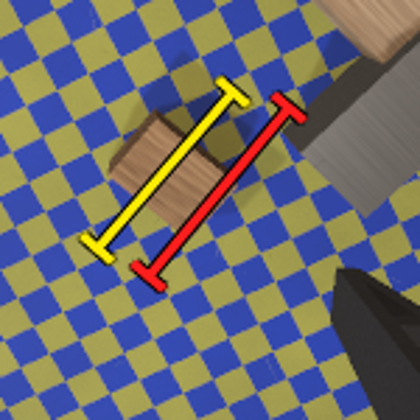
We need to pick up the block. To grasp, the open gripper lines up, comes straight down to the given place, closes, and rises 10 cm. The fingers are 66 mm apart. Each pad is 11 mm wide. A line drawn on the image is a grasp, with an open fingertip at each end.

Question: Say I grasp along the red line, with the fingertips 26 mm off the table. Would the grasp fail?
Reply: Yes.
